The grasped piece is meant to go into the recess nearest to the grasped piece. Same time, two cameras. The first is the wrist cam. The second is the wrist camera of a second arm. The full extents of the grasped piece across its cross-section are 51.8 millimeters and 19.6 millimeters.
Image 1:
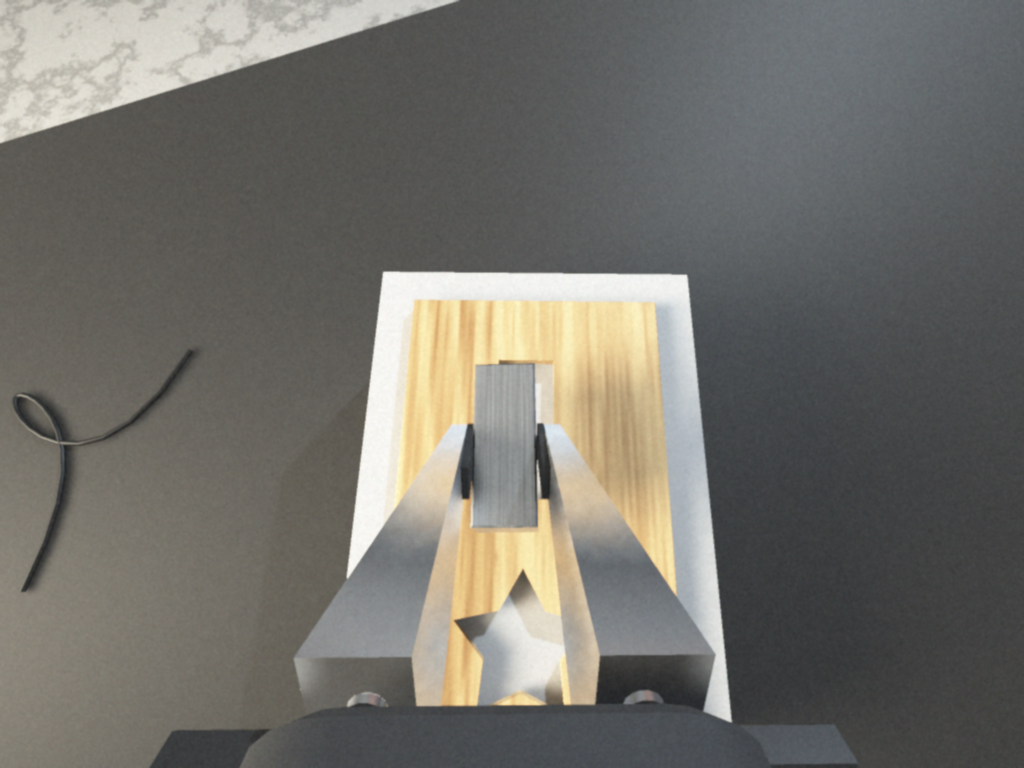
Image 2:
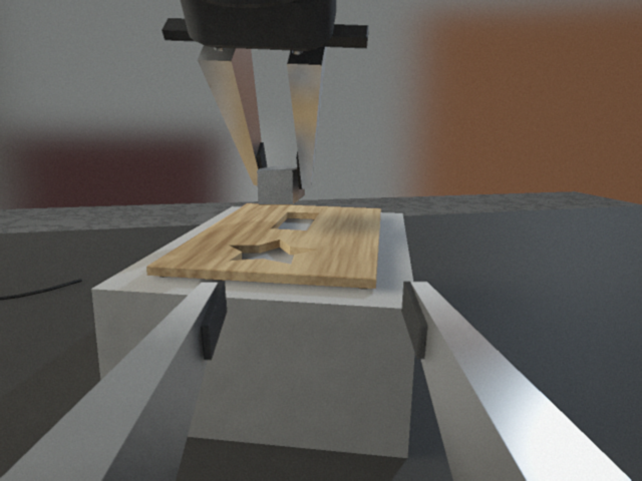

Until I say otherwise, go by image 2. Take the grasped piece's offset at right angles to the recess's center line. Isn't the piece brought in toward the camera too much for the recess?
Yes

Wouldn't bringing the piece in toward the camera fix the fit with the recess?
No

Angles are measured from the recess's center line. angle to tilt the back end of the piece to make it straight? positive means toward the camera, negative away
+3.5°

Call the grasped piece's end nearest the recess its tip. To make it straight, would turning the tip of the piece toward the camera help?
No

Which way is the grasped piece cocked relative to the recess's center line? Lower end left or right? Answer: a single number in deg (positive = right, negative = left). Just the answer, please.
1.5

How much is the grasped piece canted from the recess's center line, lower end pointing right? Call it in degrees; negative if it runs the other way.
1.5

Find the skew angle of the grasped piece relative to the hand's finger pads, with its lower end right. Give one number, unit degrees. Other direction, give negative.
3.9

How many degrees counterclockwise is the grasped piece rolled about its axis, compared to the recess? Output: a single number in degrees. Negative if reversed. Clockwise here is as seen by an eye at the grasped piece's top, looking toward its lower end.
1.6

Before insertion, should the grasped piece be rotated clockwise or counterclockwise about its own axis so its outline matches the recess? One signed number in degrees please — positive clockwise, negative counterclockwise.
1.6
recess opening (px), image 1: [525, 426]
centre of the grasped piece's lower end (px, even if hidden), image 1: [508, 454]
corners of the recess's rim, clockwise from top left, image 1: [498, 359], [553, 360], [554, 499], [493, 498]
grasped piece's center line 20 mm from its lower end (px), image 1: [504, 440]
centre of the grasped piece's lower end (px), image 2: [283, 200]
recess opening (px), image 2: [296, 220]
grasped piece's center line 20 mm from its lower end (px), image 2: [282, 167]
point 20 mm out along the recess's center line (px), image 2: [296, 189]
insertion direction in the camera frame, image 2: [-0.02, 0.97, 0.24]
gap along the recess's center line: 14.9 mm
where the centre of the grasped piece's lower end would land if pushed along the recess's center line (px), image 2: [283, 224]
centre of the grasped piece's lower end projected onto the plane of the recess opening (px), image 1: [509, 461]

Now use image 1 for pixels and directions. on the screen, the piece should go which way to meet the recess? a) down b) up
b

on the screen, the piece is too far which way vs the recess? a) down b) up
a
